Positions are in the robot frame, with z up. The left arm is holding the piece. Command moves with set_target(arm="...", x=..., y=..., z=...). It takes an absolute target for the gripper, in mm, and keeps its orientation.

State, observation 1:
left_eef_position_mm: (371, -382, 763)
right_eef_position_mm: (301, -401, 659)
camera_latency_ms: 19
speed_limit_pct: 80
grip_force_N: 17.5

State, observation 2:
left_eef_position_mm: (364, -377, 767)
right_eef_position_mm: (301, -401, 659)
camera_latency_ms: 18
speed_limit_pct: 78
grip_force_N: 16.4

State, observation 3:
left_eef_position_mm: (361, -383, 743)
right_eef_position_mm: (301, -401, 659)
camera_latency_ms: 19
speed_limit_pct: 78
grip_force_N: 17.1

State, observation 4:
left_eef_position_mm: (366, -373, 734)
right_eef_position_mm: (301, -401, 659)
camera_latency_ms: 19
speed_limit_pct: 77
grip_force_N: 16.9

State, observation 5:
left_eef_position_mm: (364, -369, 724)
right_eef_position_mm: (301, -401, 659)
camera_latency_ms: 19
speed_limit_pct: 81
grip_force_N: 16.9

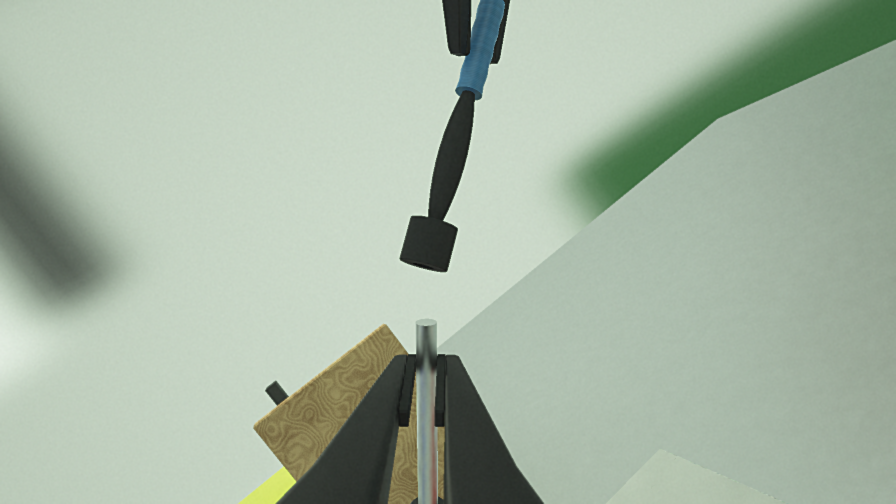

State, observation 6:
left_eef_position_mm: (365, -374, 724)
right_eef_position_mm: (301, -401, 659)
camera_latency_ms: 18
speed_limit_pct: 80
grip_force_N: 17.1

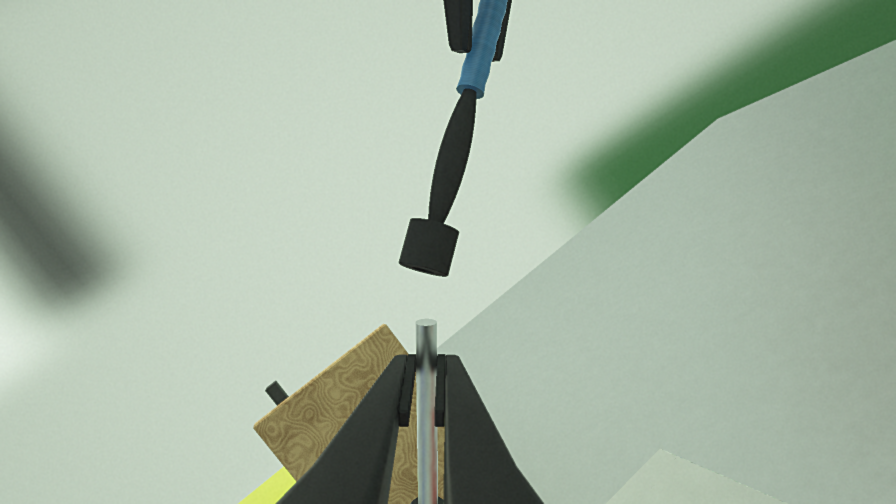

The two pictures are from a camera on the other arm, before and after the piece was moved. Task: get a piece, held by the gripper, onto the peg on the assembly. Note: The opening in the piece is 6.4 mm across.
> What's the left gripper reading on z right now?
724 mm

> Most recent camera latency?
18 ms
